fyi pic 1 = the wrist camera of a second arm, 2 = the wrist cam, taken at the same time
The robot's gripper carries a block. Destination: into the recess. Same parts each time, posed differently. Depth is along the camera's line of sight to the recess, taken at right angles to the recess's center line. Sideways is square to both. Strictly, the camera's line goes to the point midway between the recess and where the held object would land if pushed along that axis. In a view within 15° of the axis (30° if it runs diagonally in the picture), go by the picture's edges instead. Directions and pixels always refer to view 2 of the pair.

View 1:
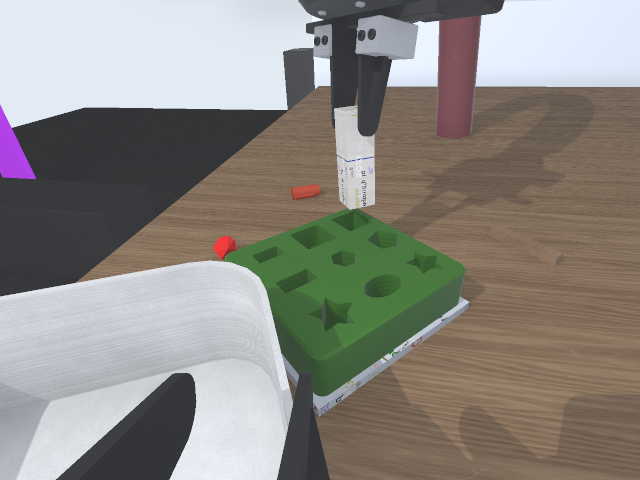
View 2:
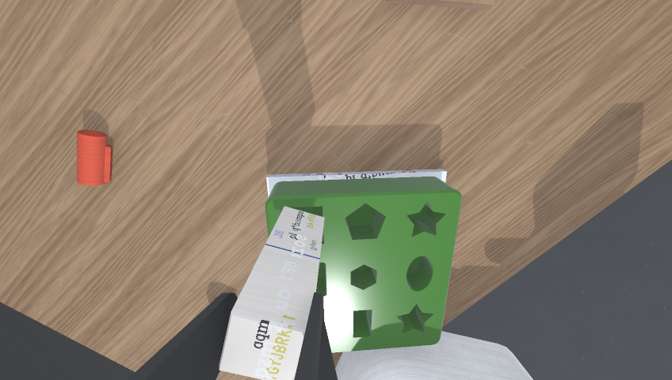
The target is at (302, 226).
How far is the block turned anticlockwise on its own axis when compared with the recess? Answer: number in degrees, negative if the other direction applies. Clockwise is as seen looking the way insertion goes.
-18

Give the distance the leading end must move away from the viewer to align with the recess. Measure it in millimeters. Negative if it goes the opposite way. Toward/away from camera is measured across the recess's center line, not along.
4.8

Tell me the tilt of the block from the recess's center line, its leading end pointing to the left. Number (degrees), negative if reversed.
-5

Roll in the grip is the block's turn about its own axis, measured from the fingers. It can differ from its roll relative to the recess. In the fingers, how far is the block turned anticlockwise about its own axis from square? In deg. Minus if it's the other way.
-18

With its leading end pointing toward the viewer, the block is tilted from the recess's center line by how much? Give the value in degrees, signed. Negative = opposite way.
1

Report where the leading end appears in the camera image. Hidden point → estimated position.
(299, 229)

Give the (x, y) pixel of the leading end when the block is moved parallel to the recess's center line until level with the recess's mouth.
(300, 218)

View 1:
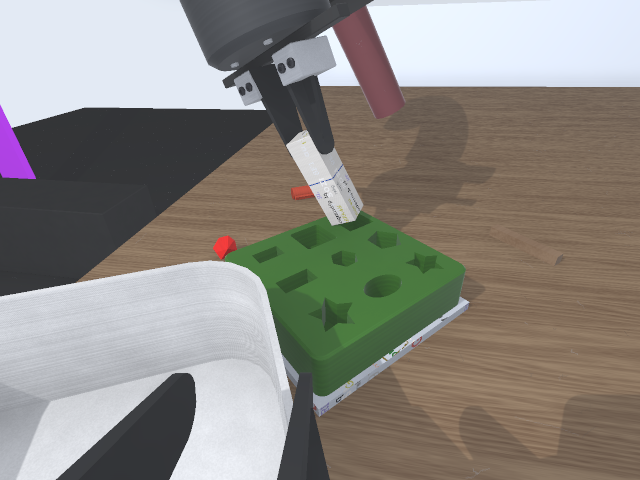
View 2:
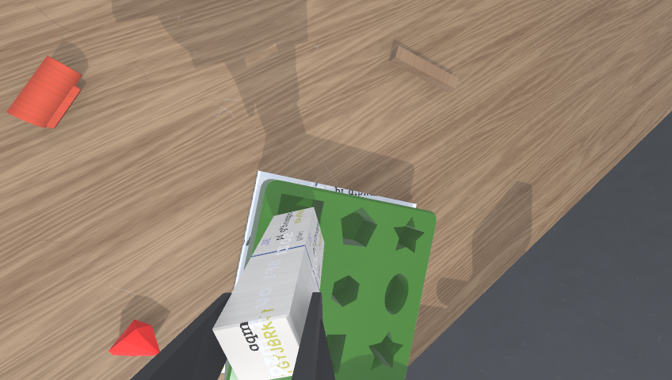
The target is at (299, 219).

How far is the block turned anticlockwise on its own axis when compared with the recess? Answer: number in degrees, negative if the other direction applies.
29

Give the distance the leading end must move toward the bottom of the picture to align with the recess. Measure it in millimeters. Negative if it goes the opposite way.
-3.8

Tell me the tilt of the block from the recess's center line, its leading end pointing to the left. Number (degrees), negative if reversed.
-21

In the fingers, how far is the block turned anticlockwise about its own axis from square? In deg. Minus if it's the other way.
13

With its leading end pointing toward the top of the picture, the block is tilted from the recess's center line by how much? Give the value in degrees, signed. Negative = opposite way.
15

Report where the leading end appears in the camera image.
(299, 229)

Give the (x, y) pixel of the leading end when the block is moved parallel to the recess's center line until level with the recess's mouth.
(297, 226)

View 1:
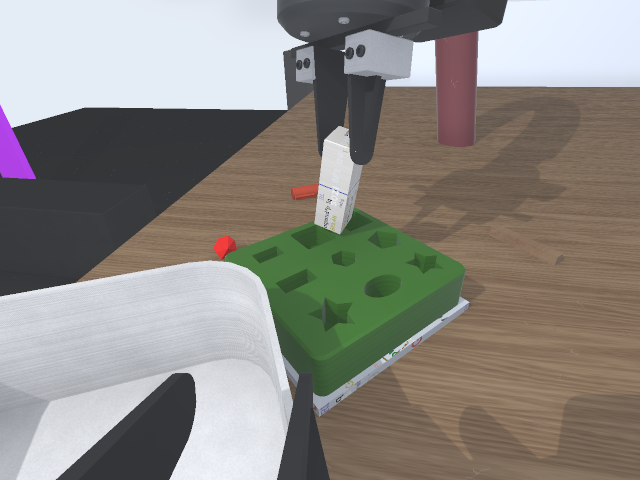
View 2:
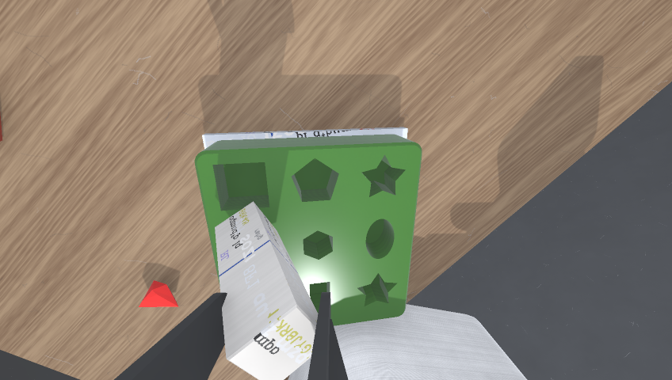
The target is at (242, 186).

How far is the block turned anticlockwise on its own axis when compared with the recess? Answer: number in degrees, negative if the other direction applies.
27

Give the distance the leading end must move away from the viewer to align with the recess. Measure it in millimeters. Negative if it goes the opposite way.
-16.0

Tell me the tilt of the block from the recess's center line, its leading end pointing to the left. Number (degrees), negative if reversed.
15

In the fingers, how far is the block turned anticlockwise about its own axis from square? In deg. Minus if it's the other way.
27

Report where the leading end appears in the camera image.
(247, 228)

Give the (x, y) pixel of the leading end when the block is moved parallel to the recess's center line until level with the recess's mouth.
(249, 222)

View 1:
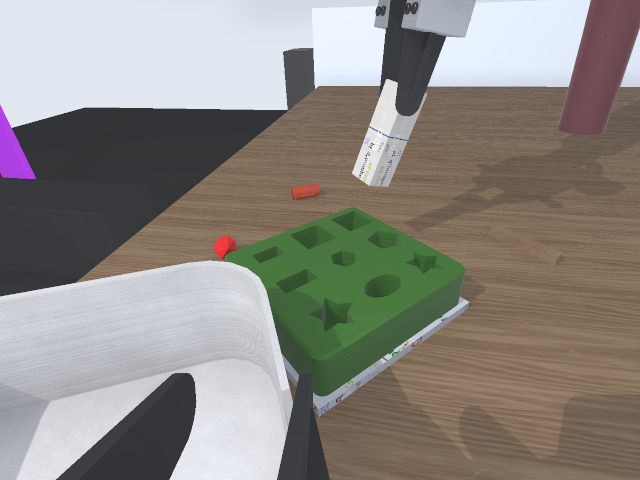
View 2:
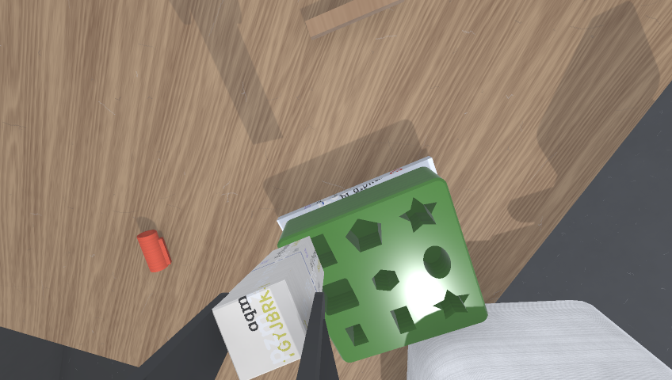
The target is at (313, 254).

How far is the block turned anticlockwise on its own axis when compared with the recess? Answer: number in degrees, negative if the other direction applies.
-2

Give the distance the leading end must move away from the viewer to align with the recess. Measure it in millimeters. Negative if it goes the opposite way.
12.9

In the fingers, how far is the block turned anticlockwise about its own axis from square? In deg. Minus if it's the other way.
21

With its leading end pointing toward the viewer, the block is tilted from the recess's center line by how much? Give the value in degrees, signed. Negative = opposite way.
-19

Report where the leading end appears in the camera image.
(298, 261)

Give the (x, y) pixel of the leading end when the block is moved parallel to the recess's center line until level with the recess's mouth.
(305, 234)
